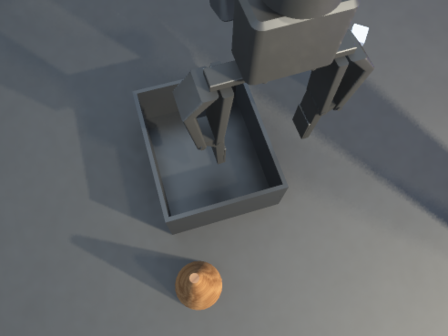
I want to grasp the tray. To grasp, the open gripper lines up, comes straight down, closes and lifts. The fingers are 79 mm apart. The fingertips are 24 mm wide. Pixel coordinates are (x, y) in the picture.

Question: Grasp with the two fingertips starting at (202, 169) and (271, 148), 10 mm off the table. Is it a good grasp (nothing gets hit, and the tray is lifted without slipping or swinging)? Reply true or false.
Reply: true
